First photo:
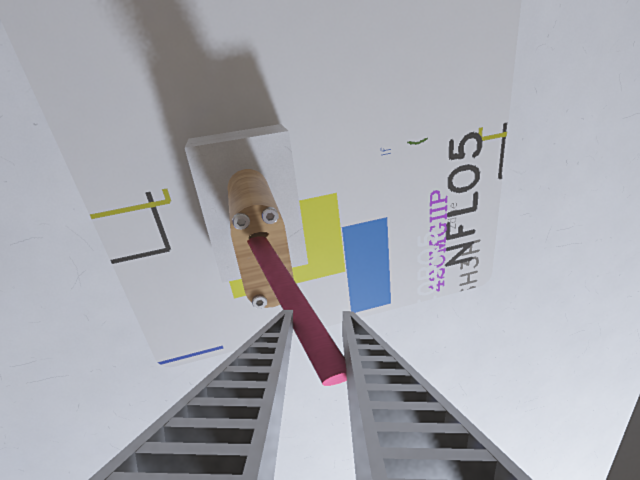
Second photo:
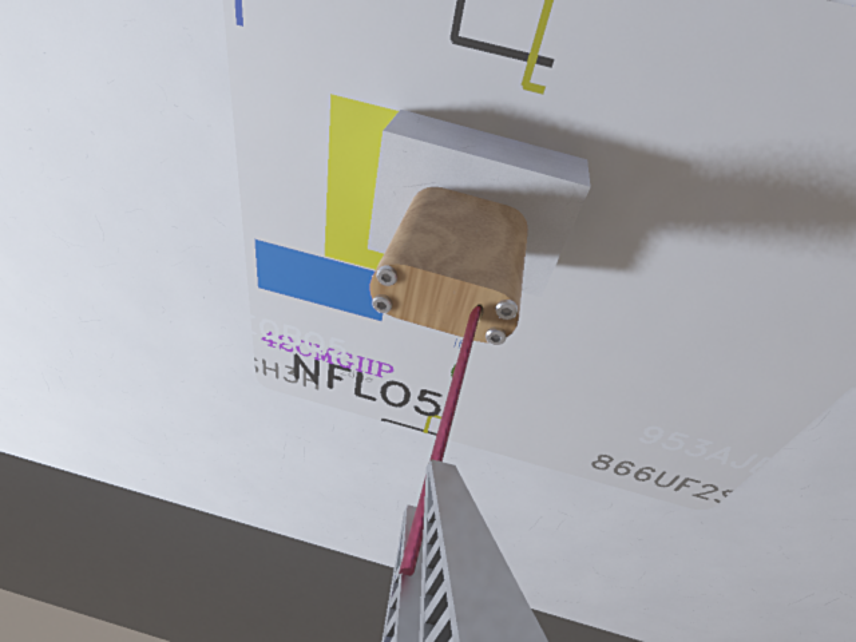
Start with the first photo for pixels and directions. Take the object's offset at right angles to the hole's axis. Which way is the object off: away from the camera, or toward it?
away

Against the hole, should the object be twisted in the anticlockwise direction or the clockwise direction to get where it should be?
anticlockwise

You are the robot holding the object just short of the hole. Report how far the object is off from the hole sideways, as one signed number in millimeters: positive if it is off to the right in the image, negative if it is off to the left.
-1.1 mm

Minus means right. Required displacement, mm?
-1.1 mm

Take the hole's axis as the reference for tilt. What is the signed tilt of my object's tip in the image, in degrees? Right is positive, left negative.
-8°
